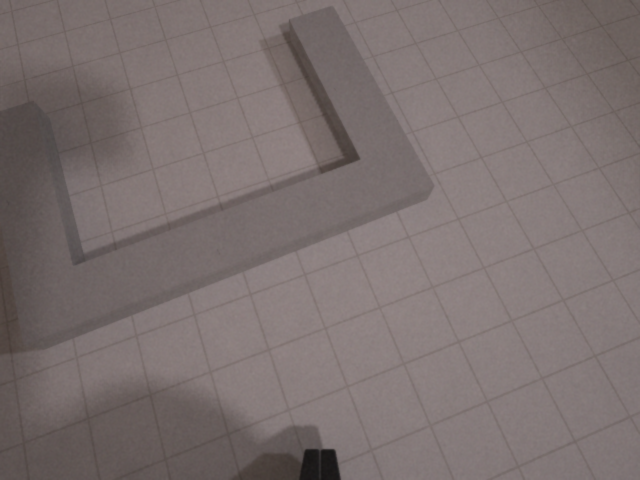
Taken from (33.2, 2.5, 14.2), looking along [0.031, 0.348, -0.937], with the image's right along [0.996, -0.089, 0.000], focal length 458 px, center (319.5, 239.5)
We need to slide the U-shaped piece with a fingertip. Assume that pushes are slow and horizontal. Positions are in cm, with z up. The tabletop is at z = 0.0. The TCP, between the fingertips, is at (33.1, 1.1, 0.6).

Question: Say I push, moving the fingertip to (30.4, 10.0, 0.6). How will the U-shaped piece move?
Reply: It slides along with almost no turn.
